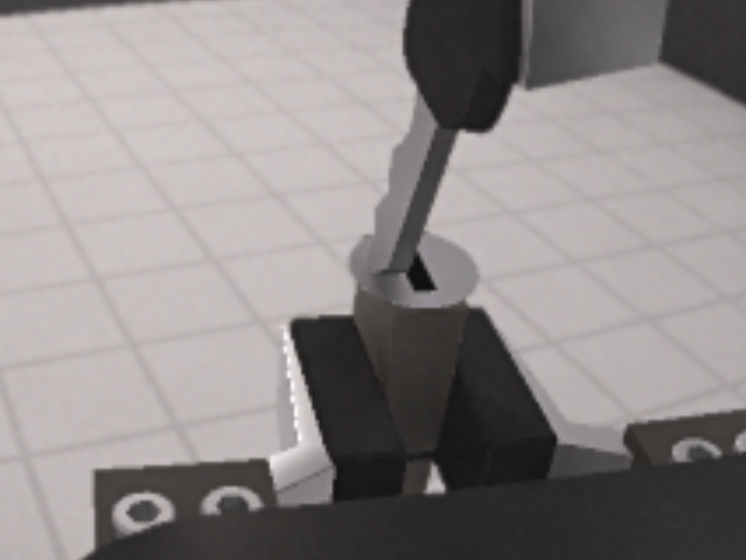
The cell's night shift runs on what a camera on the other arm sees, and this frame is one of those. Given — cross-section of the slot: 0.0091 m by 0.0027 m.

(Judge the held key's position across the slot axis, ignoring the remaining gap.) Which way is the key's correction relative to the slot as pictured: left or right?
Right

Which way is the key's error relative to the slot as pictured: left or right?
Left

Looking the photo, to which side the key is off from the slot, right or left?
Left

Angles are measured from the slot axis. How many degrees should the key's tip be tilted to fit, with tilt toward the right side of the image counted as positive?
9°

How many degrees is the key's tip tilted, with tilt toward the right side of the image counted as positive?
-9°

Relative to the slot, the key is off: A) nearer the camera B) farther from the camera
A

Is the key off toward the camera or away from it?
toward

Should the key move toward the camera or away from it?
away
